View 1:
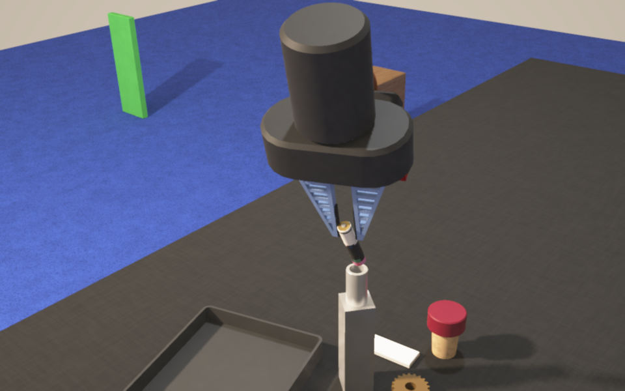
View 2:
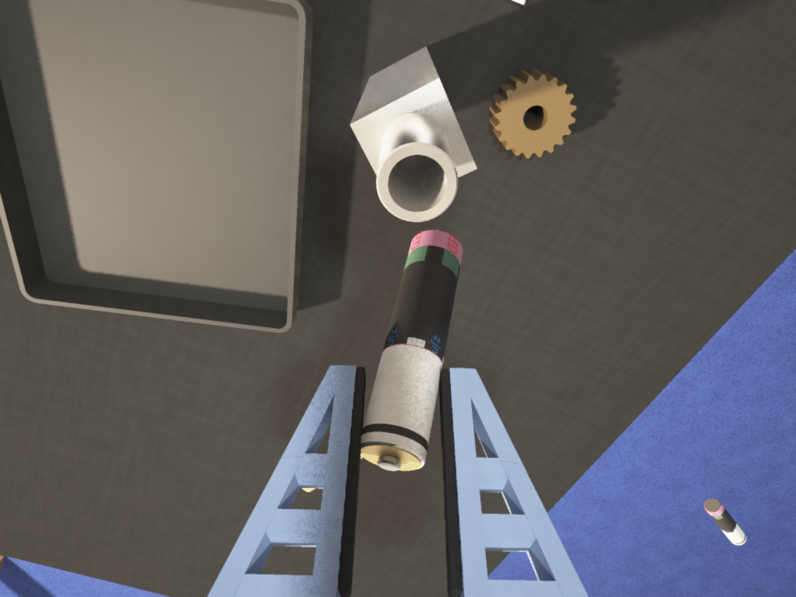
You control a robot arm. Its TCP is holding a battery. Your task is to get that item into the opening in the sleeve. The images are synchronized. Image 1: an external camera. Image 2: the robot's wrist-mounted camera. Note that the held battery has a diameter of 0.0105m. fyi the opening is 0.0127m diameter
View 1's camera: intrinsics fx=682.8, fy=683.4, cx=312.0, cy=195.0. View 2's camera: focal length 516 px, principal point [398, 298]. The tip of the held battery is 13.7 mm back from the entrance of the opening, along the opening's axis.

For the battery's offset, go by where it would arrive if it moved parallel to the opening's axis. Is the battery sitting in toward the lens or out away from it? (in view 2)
out

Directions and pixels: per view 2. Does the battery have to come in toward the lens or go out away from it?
in

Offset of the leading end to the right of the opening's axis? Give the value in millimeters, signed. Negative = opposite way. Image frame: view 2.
3

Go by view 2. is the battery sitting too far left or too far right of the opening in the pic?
too far right
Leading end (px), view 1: [359, 260]
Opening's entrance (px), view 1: [357, 268]

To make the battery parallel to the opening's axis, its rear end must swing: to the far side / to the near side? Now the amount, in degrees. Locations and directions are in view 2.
Near side, 21°

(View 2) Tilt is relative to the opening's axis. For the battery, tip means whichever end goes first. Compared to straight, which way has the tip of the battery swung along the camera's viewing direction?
Toward the camera
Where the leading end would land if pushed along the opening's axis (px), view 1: [359, 275]
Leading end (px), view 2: [437, 247]
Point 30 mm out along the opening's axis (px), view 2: [420, 241]
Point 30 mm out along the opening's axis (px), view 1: [357, 237]

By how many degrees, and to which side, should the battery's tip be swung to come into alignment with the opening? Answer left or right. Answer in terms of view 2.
14 degrees, left

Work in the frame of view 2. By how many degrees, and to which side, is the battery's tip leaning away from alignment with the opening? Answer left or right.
14 degrees, right
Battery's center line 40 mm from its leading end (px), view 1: [345, 229]
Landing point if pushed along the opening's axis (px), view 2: [433, 221]
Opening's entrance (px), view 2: [417, 184]
